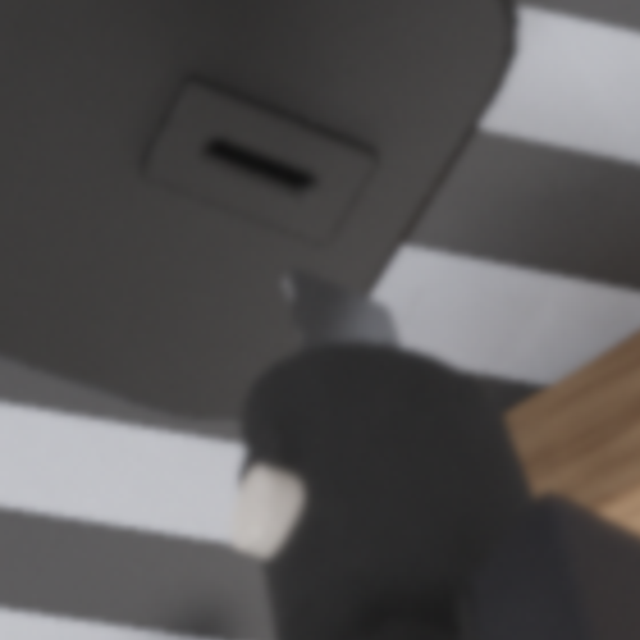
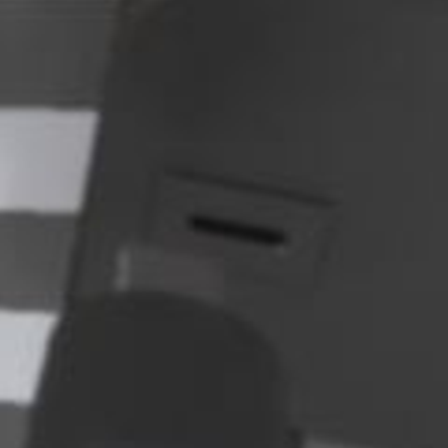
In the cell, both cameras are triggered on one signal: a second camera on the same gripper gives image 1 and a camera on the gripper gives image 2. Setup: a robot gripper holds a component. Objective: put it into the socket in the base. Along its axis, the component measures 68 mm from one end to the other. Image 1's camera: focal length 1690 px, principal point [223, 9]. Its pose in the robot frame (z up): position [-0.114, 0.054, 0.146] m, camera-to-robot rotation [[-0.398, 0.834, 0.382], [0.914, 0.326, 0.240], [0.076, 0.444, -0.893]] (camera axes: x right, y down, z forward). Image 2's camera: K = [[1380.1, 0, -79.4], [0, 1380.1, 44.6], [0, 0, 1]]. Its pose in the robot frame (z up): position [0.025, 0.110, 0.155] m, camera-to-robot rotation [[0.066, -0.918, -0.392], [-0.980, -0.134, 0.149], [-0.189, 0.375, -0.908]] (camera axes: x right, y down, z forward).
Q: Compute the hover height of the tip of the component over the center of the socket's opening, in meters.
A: 0.011 m
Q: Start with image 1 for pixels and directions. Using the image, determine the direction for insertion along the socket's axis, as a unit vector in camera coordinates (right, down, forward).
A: [-0.08, -0.44, 0.89]
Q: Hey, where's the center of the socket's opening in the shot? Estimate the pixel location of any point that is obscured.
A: [260, 168]
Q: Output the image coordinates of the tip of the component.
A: [337, 293]
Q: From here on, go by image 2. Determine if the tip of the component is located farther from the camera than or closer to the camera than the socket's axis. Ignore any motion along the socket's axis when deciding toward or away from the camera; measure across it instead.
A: Closer
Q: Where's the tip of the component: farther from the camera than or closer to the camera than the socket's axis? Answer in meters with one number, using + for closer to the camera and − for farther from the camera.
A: 0.004
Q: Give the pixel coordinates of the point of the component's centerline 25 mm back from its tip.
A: [160, 421]
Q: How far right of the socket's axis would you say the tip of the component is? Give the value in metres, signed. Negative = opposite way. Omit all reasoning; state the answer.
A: -0.006
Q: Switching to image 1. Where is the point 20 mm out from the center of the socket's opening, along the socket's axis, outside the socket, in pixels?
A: [286, 309]
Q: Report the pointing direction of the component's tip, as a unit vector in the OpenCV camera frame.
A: [-0.10, -0.43, 0.90]
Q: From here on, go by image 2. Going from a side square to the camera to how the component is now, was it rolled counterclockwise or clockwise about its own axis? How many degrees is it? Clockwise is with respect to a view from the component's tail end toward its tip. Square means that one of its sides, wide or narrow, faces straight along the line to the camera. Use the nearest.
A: Clockwise, 9.2°
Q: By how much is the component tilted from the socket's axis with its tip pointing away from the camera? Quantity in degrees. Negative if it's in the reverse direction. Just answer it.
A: -1.4
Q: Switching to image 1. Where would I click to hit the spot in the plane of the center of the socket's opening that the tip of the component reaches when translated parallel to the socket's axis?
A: [320, 216]
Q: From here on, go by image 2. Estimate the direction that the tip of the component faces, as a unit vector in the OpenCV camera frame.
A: [0.20, -0.40, 0.90]
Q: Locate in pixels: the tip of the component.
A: [172, 258]
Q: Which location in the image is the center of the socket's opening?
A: [237, 234]
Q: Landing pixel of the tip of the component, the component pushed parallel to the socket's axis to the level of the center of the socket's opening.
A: [175, 203]
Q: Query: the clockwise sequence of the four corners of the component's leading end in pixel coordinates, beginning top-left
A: [128, 241], [220, 263], [217, 276], [125, 254]
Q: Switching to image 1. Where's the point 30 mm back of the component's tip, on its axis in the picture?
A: [410, 558]
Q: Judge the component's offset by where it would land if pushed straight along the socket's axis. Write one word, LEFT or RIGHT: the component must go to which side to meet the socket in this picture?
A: LEFT
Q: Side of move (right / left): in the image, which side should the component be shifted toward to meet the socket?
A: Left
